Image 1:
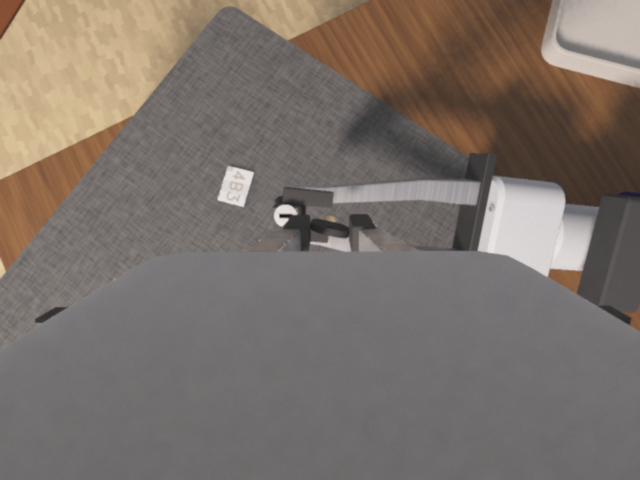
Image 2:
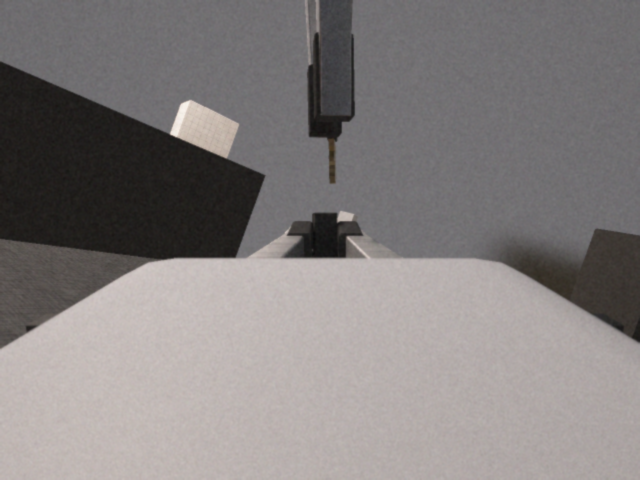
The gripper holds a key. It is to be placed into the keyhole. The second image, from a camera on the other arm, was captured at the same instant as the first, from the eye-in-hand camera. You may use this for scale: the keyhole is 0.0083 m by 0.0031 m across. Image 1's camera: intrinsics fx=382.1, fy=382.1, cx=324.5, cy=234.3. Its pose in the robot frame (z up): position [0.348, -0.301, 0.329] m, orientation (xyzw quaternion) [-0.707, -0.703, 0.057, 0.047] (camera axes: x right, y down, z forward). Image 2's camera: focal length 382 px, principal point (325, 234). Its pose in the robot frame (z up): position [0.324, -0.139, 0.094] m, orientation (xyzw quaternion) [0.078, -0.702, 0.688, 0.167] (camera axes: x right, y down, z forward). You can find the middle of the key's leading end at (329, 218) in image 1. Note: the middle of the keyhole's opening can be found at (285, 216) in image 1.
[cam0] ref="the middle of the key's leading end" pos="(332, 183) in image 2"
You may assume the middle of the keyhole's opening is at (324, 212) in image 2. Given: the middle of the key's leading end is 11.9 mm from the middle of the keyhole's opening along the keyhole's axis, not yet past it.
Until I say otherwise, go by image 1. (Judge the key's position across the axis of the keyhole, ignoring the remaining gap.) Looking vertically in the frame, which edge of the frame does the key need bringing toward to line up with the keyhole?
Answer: The bottom edge
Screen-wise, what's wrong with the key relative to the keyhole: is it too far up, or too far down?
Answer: It's too far up on the screen.
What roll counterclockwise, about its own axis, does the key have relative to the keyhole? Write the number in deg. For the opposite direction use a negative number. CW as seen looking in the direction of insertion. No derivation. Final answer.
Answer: -14
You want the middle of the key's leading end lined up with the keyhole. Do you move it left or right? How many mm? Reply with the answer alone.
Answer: 26.4 mm left
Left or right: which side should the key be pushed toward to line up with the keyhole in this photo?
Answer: left
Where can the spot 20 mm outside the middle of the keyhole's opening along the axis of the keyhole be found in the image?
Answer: (281, 222)
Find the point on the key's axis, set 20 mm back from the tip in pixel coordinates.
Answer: (329, 225)
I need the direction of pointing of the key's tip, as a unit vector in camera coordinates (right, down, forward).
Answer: [0.01, -0.22, 0.97]
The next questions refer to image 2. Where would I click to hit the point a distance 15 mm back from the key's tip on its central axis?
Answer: (332, 148)
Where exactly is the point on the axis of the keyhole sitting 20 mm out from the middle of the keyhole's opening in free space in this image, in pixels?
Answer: (323, 172)
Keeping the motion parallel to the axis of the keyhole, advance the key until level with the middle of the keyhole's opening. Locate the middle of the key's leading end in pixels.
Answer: (333, 211)
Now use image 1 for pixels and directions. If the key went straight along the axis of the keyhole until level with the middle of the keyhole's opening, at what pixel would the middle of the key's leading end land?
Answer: (329, 214)
